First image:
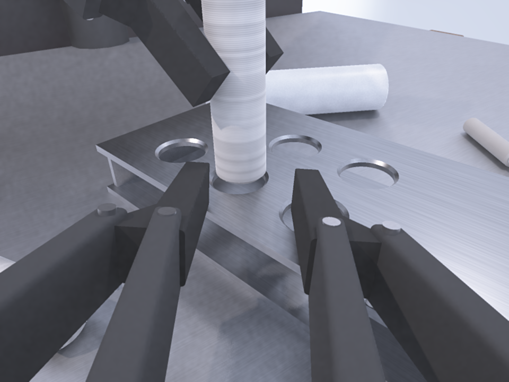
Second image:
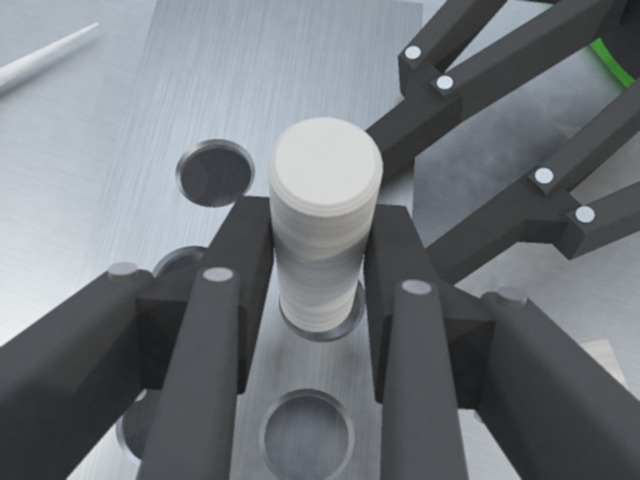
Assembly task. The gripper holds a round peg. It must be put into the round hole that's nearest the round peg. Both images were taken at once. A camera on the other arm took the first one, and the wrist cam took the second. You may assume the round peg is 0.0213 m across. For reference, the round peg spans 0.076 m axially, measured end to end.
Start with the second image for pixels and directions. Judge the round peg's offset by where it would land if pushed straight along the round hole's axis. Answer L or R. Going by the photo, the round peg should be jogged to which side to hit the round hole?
R
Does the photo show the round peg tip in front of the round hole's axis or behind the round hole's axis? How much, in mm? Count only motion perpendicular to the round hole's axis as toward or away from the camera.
0 mm
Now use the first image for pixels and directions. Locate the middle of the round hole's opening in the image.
[238, 177]
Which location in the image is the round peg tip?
[241, 173]
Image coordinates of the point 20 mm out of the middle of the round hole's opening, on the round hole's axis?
[236, 134]
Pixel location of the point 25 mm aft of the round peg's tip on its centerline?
[238, 118]
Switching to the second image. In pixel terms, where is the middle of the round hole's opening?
[322, 300]
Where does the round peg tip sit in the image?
[316, 298]
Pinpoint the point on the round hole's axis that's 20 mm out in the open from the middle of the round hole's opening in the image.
[324, 275]
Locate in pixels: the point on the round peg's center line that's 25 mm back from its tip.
[318, 266]
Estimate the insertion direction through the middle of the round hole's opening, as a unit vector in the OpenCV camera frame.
[-0.03, 0.42, 0.91]
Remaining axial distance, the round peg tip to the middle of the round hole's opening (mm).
1 mm
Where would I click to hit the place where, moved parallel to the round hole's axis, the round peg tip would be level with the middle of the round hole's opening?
[316, 299]
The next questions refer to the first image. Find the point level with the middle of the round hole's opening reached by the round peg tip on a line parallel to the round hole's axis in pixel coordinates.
[241, 175]
